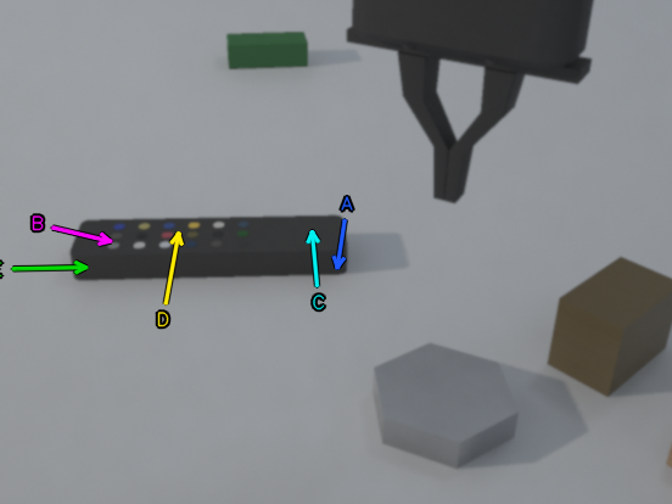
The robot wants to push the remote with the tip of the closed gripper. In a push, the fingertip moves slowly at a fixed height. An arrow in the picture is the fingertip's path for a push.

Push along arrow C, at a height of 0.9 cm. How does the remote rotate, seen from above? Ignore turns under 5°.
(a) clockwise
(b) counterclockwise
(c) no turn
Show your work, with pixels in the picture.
The push goes from [317, 285] to [312, 231].
In the picture, it goes mostly up.
The center of mass is at [212, 246].
The push's line passes right of the center of mass.
Pushing up, right of the center of mass, turns it counterclockwise.
Answer: b
